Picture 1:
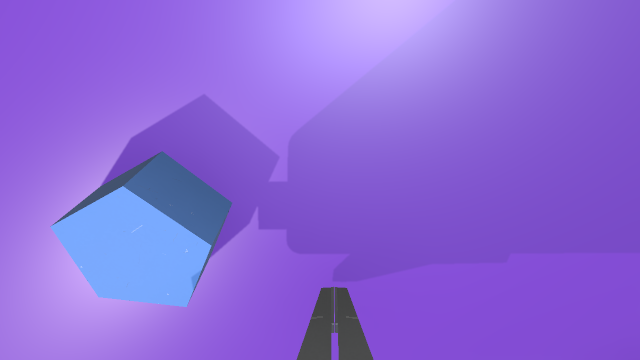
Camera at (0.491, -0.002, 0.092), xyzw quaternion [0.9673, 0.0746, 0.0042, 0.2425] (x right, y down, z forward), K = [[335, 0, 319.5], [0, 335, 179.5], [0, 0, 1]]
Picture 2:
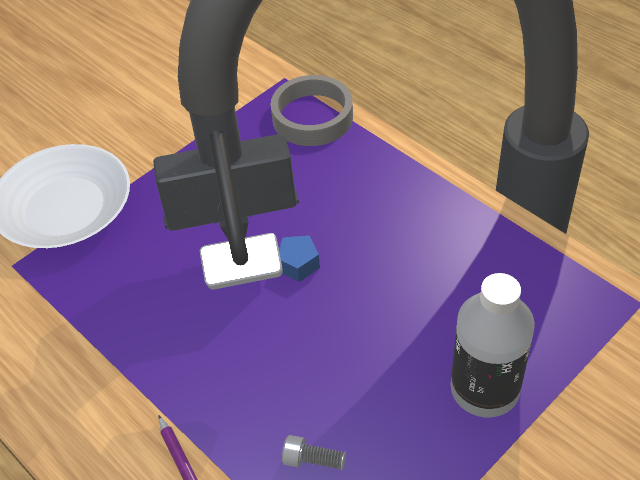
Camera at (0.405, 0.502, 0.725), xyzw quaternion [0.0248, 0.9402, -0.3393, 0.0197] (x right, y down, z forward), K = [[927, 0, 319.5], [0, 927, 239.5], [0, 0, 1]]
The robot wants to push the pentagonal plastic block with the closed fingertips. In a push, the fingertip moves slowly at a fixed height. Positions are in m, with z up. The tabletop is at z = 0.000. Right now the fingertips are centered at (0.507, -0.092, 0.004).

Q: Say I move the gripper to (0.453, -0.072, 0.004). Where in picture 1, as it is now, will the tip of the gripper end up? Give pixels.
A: (182, 226)

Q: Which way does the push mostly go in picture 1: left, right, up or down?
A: left

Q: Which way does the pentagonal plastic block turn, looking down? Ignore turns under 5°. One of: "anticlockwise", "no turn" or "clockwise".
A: no turn

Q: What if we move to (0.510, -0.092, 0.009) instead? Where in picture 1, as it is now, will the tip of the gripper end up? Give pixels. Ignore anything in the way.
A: (345, 303)
